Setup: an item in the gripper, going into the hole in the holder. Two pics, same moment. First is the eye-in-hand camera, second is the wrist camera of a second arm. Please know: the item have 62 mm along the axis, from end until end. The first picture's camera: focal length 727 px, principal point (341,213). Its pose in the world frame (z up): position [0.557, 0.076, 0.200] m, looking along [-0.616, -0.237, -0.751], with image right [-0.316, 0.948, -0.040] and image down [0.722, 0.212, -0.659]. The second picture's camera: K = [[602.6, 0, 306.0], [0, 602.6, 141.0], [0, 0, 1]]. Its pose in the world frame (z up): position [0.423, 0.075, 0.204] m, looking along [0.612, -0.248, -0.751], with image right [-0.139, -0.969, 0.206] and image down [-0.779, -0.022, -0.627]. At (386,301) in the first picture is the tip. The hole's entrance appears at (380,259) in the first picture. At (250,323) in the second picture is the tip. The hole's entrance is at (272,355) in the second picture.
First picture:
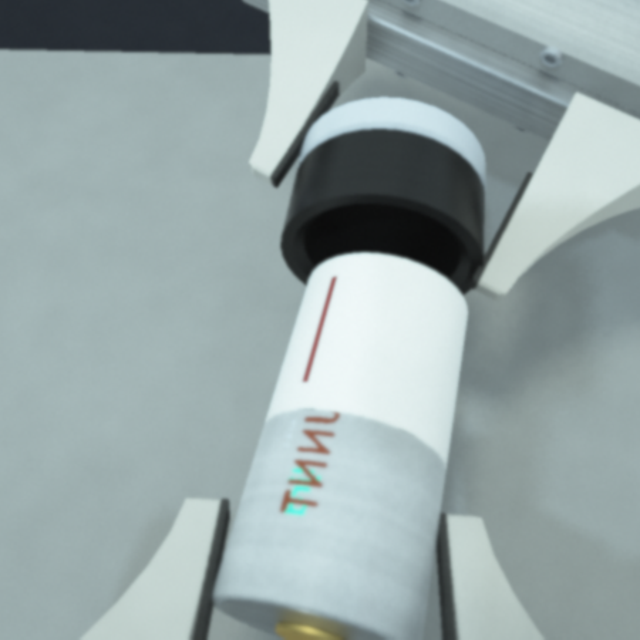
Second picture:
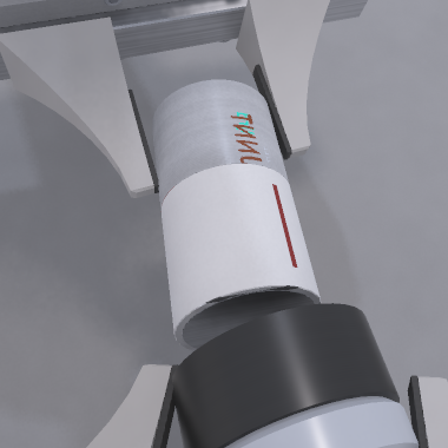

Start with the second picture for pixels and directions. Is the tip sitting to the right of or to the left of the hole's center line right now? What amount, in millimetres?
Left, 3 mm

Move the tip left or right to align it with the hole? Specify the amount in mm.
Right, 3 mm

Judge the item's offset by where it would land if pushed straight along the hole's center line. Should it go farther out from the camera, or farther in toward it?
Farther in toward the camera, 1 mm.

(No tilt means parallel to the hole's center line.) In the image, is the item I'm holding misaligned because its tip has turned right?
No

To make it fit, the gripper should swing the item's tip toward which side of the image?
Right
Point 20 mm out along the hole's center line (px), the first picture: (369,344)
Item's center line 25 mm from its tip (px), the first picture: (361,414)
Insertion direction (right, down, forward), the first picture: [0.14, -0.78, 0.61]
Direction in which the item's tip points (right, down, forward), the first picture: [0.22, -0.76, 0.61]
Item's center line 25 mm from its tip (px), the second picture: (232,228)
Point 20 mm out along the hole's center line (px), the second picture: (248,273)
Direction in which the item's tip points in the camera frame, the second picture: [0.24, 0.76, -0.61]
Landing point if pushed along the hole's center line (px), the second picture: (261,361)
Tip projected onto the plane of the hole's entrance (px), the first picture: (391,265)
